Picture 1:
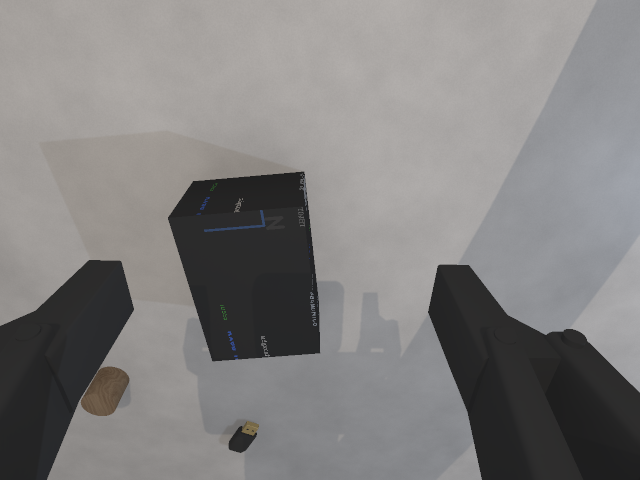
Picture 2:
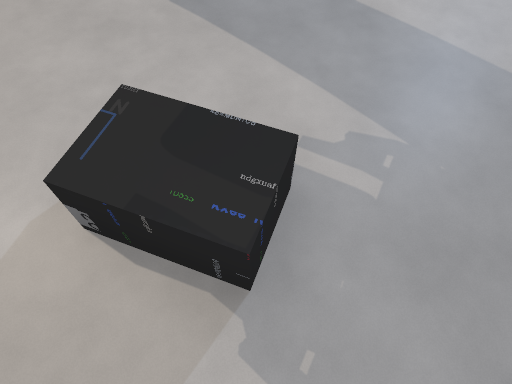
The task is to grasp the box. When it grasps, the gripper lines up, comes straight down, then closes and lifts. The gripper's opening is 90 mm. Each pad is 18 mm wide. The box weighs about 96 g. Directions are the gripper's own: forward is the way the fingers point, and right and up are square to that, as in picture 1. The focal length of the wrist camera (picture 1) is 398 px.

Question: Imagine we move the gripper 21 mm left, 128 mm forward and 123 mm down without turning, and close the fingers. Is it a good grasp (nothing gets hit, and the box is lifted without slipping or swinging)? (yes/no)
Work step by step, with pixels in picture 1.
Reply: Open fingertips: (205, 316) and (329, 317)
Their height above the table: 14 mm
Way in: clear.
The fingers overlap it by 37 mm from their tips.
Width at the pads: 71 mm
Once gripped, the pads press on it head-on.
Weight: about 96 g
Center of mass: (257, 268), 50 mm horizontally from the middle of where it's gripped
The pads can hold that.
Answer: yes
